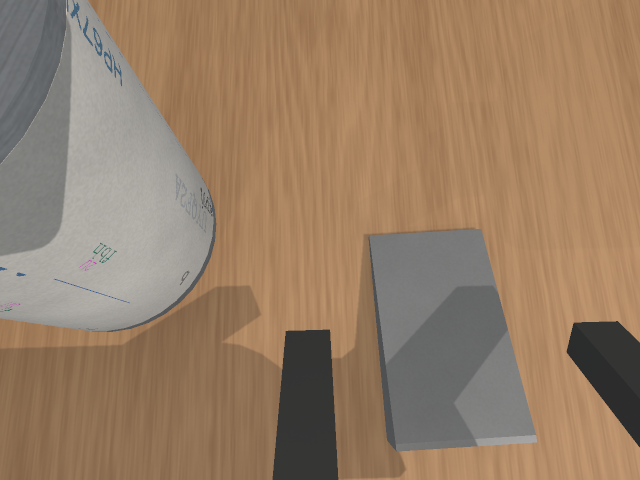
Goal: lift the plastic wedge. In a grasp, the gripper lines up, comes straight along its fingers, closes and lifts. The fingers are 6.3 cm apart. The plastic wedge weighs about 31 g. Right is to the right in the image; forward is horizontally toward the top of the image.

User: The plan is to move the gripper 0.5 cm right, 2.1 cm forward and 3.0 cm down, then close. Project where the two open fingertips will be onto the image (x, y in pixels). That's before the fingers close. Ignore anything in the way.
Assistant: (342, 284) and (529, 279)

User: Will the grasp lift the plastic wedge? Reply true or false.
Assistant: true
